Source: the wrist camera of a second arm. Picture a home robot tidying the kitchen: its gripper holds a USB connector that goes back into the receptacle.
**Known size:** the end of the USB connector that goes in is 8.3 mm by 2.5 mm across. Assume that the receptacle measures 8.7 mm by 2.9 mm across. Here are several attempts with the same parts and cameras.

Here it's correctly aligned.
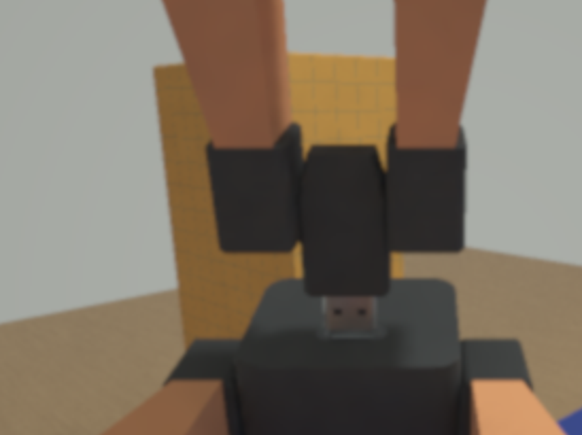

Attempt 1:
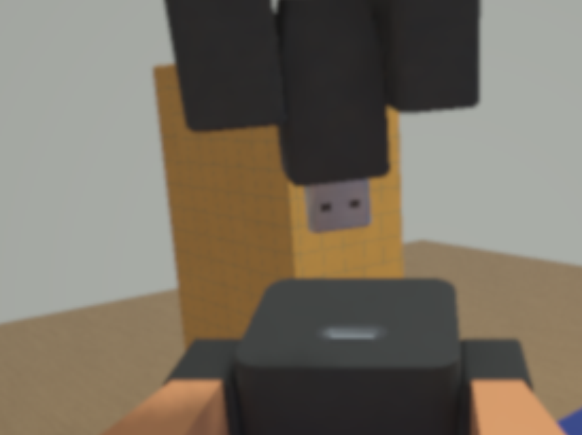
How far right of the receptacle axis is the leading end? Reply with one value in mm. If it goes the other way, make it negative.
-0.8
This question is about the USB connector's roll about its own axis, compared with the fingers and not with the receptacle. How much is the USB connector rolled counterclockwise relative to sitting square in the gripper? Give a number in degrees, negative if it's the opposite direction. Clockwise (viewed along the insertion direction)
0
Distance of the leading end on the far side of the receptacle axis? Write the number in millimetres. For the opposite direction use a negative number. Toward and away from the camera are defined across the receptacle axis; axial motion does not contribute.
-9.5
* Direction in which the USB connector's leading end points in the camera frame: [0.02, 0.90, 0.44]

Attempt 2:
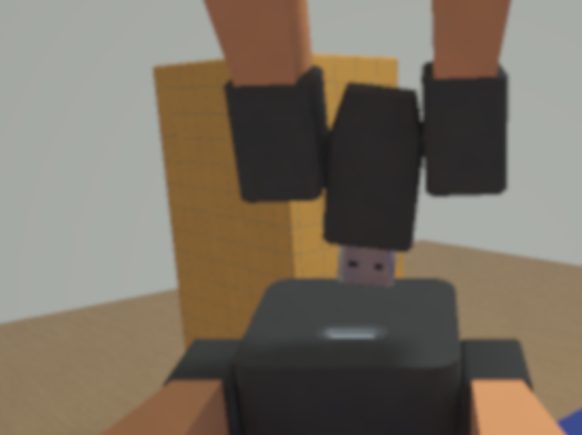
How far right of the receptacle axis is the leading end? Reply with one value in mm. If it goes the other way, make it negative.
2.3
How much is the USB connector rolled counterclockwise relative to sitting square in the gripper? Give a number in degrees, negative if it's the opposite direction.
0
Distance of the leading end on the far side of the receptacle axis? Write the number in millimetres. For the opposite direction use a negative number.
-2.2
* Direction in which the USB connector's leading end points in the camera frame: [-0.12, 0.88, 0.46]

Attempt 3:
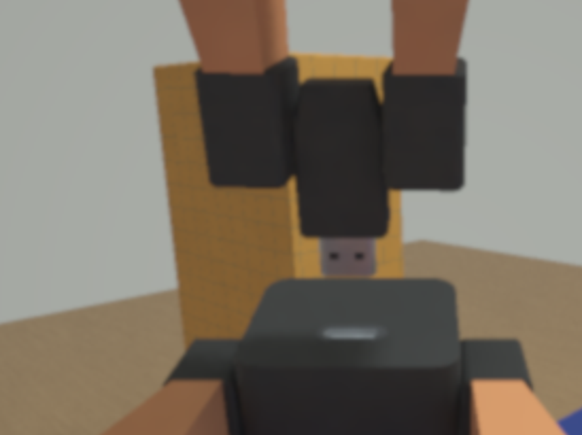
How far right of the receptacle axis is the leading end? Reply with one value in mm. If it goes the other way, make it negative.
0.0
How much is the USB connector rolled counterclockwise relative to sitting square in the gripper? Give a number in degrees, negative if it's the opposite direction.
3
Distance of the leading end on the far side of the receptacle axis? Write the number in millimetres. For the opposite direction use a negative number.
0.2
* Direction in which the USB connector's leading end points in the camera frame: [0.00, 0.90, 0.44]

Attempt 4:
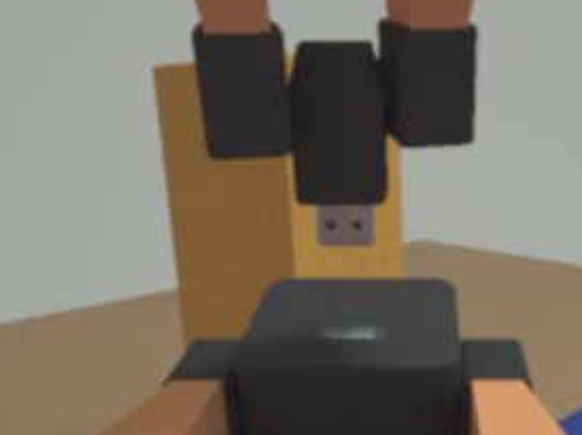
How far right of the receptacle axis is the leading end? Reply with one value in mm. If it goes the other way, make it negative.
-0.1
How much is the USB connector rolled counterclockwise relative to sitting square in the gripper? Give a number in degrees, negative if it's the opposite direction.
-14
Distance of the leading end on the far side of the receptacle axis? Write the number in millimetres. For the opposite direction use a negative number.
0.1
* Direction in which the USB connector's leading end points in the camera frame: [0.00, 0.90, 0.44]

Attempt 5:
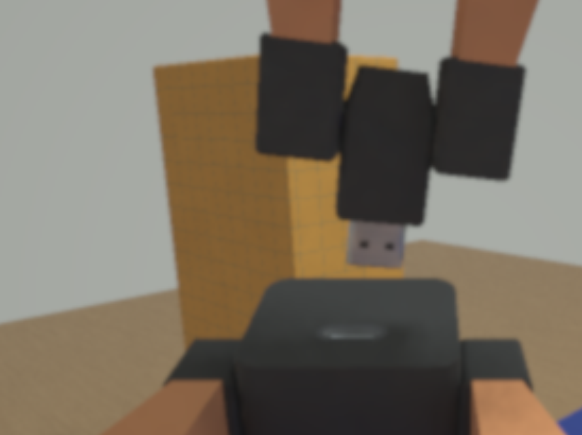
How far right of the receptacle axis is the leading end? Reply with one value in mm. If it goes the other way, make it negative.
3.8
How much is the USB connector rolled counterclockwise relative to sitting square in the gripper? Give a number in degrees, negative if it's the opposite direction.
5
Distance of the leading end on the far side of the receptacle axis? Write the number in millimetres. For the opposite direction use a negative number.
-0.6
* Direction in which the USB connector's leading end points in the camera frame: [-0.12, 0.95, 0.30]

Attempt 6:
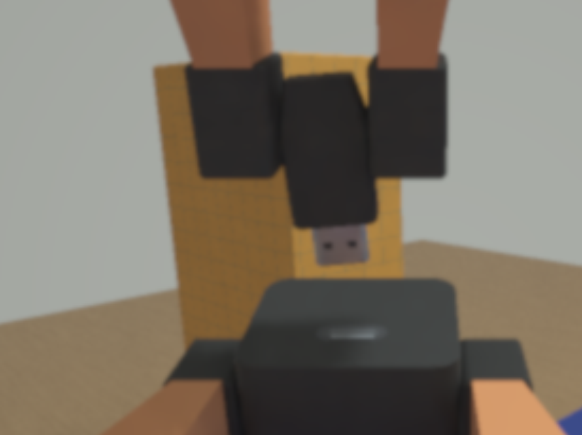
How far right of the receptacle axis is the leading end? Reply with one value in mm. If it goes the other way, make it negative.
-0.7
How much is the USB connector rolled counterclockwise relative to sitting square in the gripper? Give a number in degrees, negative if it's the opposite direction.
2
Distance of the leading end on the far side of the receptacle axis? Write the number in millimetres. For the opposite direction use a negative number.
4.6
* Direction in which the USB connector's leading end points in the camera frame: [0.07, 0.90, 0.44]

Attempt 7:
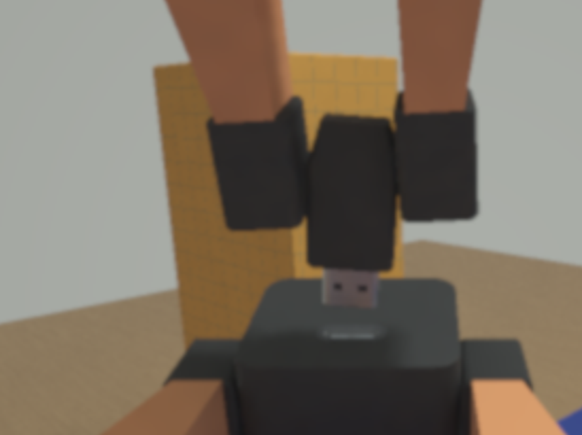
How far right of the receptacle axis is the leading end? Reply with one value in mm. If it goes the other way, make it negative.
0.0
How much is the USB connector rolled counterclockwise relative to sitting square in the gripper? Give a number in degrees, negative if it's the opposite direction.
0
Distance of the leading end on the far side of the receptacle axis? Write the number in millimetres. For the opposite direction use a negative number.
-0.2
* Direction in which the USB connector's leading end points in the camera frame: [-0.07, 0.91, 0.41]
